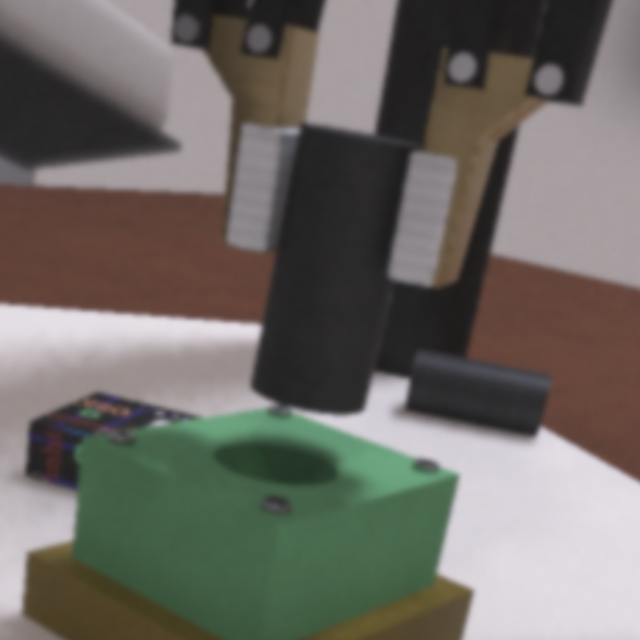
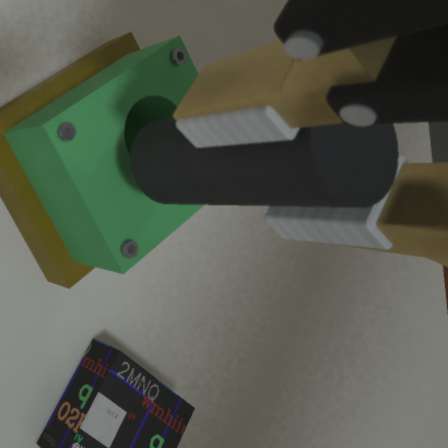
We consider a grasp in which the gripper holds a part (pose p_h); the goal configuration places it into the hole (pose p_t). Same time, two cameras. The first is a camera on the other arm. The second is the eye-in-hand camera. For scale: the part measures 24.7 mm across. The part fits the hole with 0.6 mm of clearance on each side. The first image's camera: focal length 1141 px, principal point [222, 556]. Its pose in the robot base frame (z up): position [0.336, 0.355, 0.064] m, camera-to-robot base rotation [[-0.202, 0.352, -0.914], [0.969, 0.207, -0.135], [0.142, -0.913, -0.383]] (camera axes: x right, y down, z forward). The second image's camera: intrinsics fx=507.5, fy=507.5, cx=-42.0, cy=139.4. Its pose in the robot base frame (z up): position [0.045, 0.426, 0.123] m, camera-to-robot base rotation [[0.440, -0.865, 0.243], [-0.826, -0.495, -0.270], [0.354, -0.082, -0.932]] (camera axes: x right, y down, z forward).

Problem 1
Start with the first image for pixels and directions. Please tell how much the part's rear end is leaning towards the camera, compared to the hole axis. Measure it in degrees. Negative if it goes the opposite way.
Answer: 1

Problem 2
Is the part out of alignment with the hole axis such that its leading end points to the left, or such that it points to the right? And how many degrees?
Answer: 2° left

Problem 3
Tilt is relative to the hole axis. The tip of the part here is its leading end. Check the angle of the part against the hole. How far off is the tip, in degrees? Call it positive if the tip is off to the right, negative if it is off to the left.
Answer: -2°

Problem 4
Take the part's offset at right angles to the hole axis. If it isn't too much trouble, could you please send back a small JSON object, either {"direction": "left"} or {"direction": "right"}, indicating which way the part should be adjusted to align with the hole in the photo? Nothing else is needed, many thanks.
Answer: {"direction": "left"}

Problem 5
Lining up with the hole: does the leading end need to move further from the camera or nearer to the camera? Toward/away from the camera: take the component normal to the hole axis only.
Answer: nearer
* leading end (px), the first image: [307, 396]
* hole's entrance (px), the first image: [275, 463]
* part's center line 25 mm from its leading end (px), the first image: [333, 276]
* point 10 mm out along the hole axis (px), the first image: [283, 416]
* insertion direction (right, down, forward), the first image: [-0.14, 0.91, 0.38]
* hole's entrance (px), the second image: [157, 135]
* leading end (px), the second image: [165, 161]
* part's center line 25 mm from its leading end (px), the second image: [238, 155]
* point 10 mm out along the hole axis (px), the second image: [181, 132]
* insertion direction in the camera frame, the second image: [-0.35, 0.08, 0.93]
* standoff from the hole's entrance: 12.0 mm
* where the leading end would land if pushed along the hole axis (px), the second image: [137, 163]
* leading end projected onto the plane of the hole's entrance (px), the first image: [298, 450]

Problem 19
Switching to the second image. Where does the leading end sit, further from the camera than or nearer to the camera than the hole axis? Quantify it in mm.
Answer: 9.1 mm nearer

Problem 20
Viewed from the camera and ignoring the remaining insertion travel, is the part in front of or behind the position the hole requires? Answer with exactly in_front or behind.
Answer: in_front
